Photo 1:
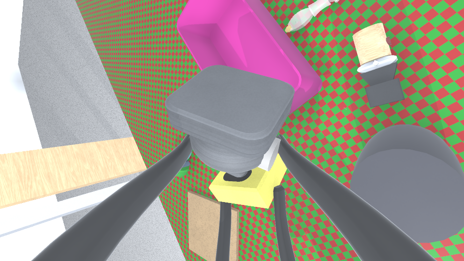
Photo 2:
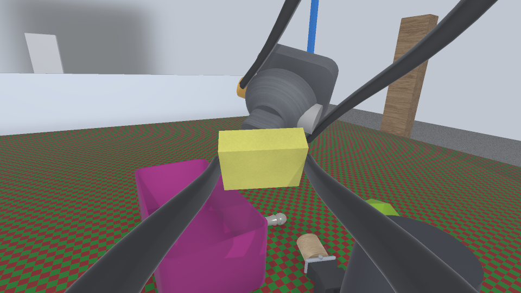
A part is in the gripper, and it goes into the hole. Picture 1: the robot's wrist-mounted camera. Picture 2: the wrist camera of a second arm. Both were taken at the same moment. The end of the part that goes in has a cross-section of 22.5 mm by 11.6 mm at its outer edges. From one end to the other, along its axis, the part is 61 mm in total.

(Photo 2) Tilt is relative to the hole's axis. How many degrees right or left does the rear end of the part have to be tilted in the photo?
33° left.

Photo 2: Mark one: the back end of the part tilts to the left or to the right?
right

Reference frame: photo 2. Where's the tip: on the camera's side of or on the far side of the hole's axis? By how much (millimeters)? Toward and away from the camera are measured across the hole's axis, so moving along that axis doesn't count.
0 mm

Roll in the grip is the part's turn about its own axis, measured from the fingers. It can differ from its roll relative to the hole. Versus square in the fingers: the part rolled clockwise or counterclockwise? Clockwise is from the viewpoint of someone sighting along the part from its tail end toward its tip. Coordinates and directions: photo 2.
Clockwise

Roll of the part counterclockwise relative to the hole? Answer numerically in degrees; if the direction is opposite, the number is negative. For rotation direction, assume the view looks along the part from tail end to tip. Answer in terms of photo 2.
0

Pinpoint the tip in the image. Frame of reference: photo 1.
(232, 167)

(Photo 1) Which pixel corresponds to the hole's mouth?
(237, 174)

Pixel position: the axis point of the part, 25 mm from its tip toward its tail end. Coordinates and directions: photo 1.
(232, 142)

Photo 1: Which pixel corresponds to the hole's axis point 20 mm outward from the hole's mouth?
(223, 152)

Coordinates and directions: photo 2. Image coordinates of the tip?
(257, 133)

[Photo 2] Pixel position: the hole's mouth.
(257, 143)

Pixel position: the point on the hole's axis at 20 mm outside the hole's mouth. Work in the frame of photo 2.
(255, 119)

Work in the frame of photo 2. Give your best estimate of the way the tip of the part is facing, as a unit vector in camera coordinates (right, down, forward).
[-0.48, 0.67, -0.57]

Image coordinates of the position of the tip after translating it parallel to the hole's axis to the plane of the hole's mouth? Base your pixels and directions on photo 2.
(257, 142)

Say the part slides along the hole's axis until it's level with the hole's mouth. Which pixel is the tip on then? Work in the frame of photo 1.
(236, 174)
